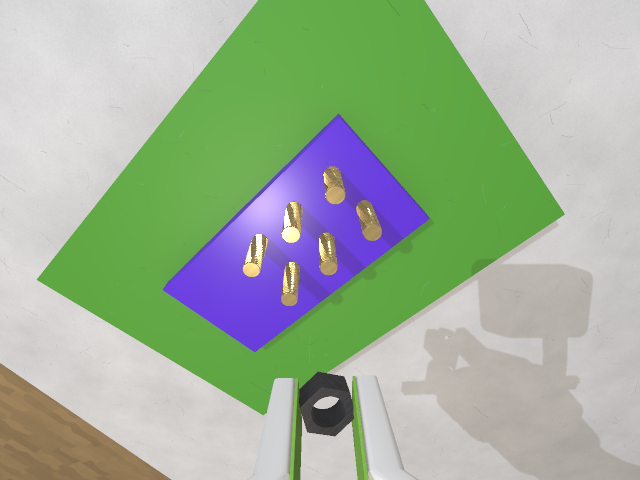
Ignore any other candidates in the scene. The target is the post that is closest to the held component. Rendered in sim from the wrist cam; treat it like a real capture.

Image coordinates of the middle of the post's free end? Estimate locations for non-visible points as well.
[328, 268]
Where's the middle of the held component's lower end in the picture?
[324, 394]
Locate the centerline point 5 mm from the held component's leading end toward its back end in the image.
[327, 407]
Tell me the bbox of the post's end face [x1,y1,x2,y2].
[319, 260, 337, 275]
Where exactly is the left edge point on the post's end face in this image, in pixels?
[319, 268]
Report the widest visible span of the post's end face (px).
18 px
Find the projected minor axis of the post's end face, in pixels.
15 px
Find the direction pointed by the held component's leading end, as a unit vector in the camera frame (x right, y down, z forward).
[-0.14, -0.20, 0.97]
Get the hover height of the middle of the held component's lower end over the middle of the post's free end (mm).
63 mm
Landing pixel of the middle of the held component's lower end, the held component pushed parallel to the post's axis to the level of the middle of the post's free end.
[320, 265]
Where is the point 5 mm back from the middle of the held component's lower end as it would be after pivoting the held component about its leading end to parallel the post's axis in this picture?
[324, 411]
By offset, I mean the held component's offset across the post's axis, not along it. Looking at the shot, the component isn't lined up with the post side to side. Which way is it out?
Left
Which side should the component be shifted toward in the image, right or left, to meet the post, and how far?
Right, 4 mm
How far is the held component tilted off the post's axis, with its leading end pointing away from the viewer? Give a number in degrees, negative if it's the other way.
+16.3
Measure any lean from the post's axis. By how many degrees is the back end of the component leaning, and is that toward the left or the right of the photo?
8.1°, toward the right.
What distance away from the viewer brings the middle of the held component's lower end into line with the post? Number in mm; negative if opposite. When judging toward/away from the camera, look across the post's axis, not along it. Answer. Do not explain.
+2
